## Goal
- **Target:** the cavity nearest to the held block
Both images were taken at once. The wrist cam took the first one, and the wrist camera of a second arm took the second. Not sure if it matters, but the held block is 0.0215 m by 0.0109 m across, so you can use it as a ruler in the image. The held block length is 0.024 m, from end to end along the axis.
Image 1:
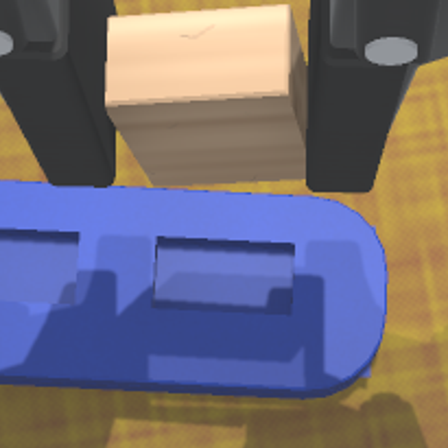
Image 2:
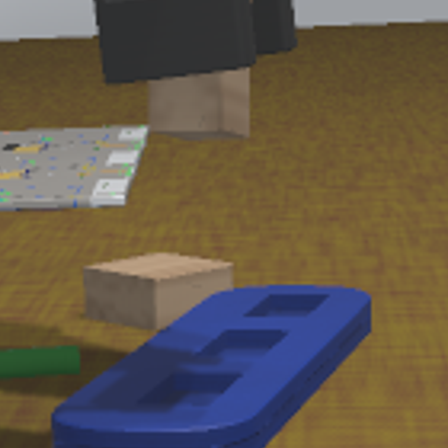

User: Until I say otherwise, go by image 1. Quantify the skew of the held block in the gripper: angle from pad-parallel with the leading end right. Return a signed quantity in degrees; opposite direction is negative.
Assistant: 10
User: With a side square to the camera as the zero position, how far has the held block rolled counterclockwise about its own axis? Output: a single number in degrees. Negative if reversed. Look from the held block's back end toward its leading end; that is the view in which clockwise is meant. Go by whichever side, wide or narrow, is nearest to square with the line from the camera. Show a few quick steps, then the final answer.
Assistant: Across its leading end, its midline runs from [155, 149] to [315, 140]
Square to the camera, that would run from [161, 179] to [309, 110]
So it's rolled about 23° clockwise
Answer: -23
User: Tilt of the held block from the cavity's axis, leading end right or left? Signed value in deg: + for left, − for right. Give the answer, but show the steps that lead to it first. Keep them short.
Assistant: Leading end at [234, 144]
20 mm back along its center line: [201, 69]
If it were straight, that would be at [232, 69]
The difference has a component of 30.3 px left
At about 8.65 px/mm, that's 30.3 / 8.65 = 3.5 mm
Its back end leans asin(3.5 / 20) = 10° that way, so its leading end points right
Answer: -10
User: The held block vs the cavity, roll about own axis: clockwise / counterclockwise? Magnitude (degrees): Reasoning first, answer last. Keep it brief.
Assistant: Across its leading end, its midline runs from [155, 149] to [315, 140]
Matched to the cavity, that would run from [155, 146] to [315, 142]
So it's rolled about 2° counterclockwise
Answer: 2° counterclockwise
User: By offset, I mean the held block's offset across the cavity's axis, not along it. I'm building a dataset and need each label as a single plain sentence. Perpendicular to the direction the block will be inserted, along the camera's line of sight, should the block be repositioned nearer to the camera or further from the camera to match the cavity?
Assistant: It should be repositioned nearer to the camera.
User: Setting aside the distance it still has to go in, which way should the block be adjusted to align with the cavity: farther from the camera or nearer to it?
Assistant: Nearer
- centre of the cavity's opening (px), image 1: [223, 275]
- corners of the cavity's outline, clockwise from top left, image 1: [156, 236], [295, 243], [291, 315], [151, 308]
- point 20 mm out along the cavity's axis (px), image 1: [220, 230]
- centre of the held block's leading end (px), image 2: [200, 135]
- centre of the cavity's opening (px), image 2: [190, 388]
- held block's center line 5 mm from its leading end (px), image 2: [200, 103]
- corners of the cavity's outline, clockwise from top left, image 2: [133, 403], [173, 372], [244, 373], [208, 406]
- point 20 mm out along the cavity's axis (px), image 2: [186, 267]
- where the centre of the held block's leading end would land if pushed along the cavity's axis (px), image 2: [209, 392]
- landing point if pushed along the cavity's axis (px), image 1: [238, 254]
